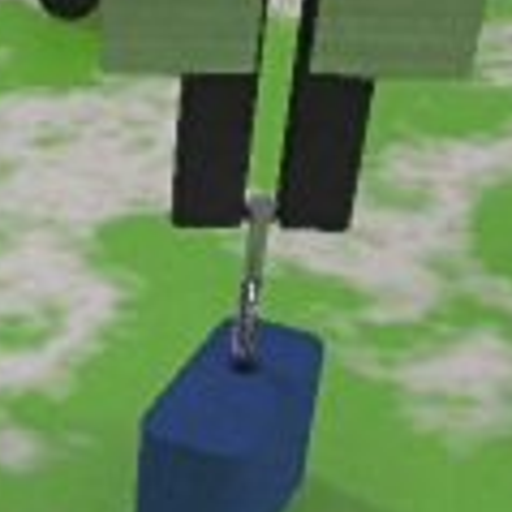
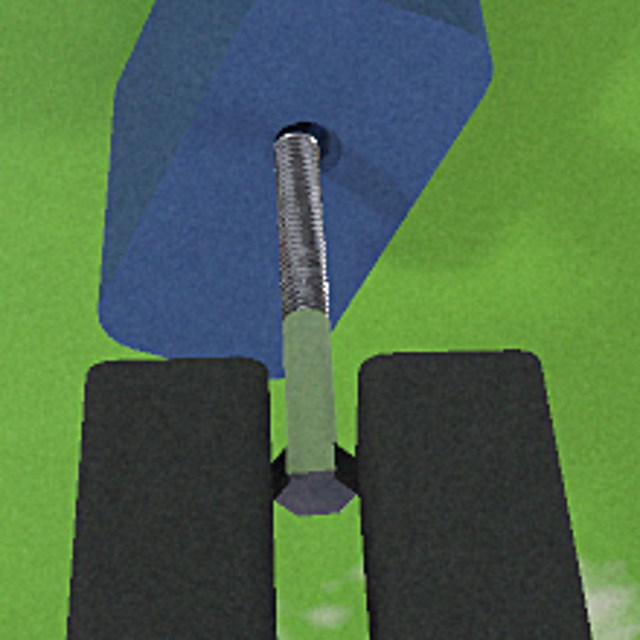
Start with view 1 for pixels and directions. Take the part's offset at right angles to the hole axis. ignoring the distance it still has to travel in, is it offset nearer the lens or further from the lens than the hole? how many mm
further from the lens, 1.6 mm
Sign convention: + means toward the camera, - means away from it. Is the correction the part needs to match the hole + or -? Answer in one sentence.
The correction is +.
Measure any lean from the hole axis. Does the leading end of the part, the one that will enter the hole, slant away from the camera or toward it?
away
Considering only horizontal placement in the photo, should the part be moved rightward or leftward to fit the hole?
It should be moved rightward.
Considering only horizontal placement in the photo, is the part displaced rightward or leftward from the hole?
It's displaced leftward.
